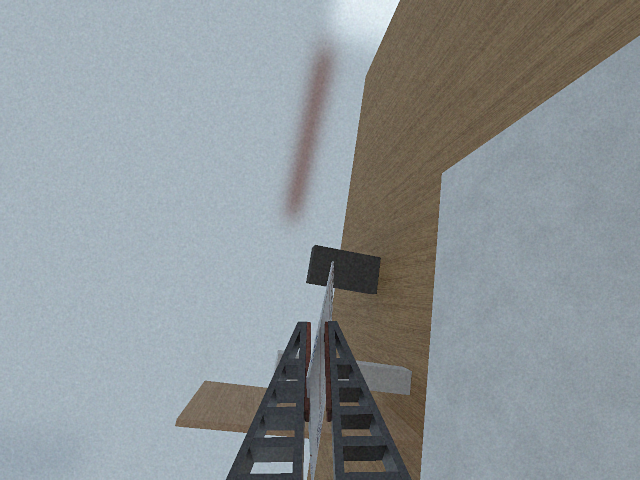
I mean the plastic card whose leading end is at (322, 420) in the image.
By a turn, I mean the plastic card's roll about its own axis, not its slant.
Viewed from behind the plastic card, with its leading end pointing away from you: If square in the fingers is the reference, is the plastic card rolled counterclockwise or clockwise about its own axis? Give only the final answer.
clockwise
